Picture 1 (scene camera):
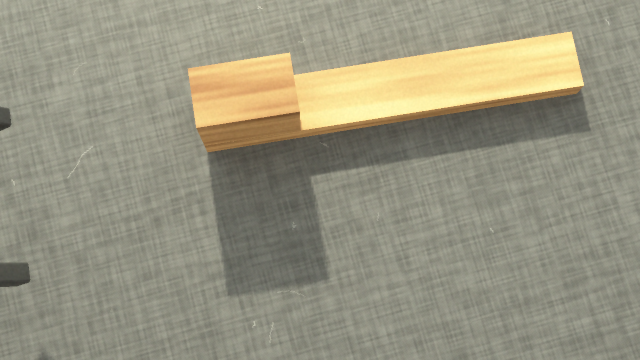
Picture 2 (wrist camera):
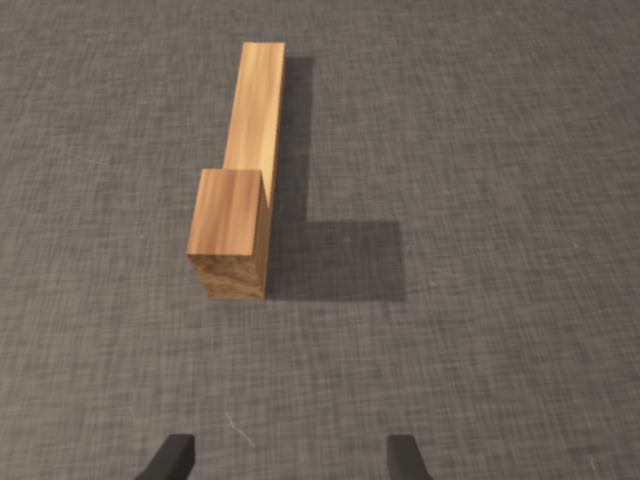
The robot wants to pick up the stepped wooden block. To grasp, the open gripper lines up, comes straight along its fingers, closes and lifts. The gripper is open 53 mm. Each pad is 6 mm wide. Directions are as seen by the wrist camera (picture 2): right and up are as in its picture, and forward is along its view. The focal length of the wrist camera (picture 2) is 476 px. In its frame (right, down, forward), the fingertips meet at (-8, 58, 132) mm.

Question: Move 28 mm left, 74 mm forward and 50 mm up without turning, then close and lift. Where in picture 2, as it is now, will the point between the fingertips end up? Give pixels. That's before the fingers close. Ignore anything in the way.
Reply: (235, 257)

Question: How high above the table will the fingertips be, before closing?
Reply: 22 mm

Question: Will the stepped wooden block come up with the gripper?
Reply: Yes
